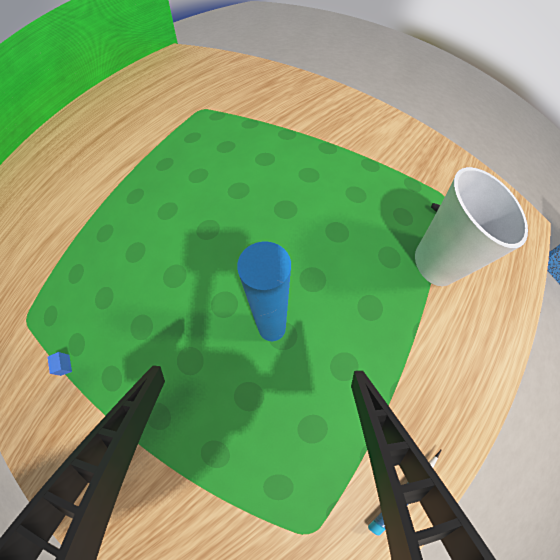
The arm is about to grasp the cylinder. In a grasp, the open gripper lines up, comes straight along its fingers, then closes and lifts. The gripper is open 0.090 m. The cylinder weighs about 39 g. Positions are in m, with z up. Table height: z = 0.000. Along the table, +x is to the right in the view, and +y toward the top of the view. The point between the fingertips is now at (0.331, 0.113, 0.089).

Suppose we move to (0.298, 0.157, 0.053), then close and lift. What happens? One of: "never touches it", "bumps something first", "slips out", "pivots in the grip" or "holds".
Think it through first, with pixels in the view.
Open fingertips: (147, 308) and (281, 311)
Their height above the table: 0.053 m
Way in: a finger hits the cylinder at (281, 315).
Answer: bumps something first
